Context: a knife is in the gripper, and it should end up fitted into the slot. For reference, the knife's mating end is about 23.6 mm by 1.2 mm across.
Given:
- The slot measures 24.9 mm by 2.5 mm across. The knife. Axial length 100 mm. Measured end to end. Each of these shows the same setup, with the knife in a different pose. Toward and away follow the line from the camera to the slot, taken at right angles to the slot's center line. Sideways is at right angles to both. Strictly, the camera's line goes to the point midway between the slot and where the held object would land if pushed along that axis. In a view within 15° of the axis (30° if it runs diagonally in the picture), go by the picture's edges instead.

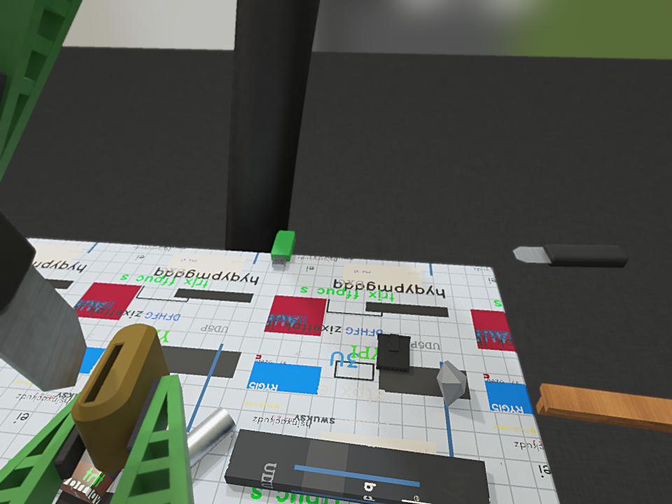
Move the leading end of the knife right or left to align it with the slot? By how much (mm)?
4.9 mm right
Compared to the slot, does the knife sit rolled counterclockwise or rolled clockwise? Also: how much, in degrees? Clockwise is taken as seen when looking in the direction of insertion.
1 deg clockwise
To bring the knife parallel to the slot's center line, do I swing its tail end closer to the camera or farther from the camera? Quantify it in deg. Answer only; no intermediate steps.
13 deg farther
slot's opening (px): (105, 369)

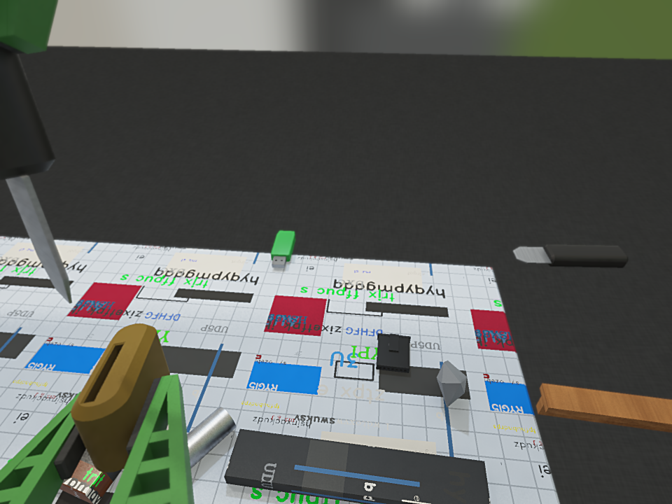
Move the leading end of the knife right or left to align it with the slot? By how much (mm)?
2.4 mm right
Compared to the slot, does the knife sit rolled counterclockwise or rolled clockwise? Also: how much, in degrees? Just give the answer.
36 deg counterclockwise
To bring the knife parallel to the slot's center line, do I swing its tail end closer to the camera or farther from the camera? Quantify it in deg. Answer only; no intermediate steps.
0 deg
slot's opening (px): (105, 369)

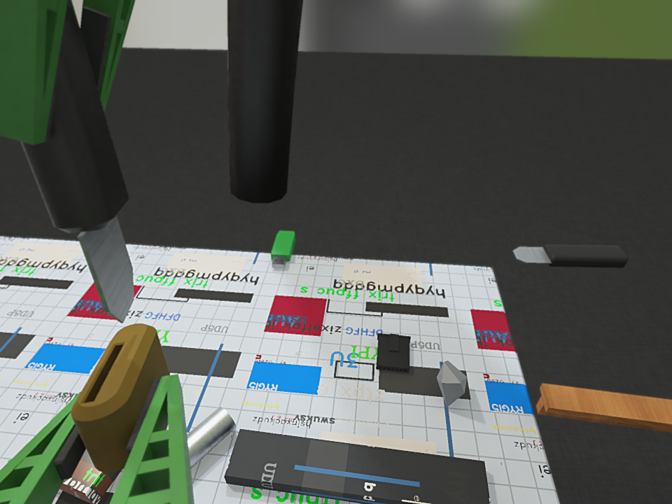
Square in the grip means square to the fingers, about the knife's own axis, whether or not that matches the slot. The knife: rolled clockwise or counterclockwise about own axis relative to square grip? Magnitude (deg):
0 deg
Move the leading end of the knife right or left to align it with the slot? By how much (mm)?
10.4 mm left
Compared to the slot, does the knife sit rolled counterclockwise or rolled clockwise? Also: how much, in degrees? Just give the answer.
0 deg
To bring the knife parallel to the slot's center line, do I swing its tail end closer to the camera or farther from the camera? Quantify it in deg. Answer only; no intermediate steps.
6 deg farther
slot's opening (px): (105, 369)

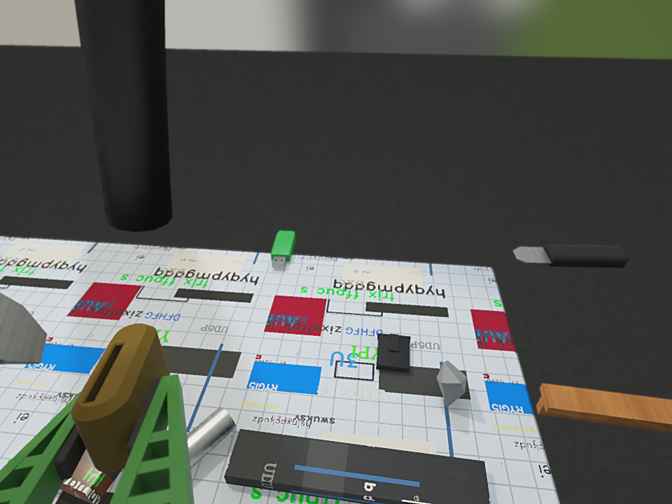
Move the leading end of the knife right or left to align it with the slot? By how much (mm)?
10.6 mm right
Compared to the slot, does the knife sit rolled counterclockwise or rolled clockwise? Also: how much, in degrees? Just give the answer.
14 deg counterclockwise
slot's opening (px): (105, 369)

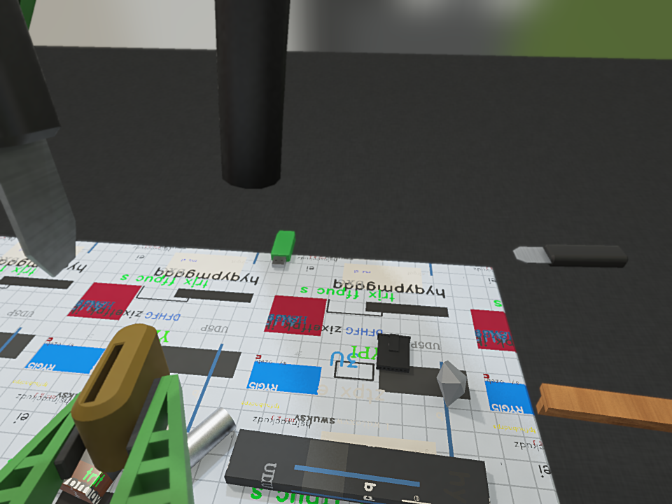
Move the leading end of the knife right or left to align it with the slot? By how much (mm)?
0.0 mm
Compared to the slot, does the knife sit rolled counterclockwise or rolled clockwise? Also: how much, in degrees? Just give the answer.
0 deg
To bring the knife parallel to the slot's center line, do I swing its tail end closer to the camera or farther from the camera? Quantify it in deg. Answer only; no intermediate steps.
0 deg
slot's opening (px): (105, 369)

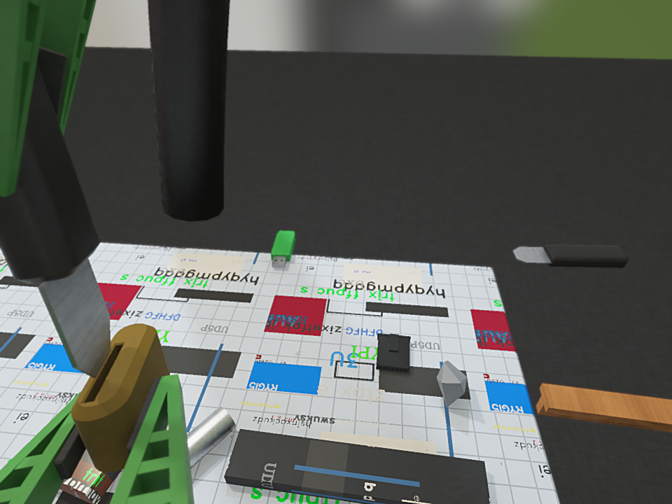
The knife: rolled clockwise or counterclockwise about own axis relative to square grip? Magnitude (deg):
10 deg clockwise
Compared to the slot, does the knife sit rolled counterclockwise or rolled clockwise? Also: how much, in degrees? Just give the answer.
0 deg
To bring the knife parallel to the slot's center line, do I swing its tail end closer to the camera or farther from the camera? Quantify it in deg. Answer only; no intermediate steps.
0 deg
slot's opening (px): (105, 369)
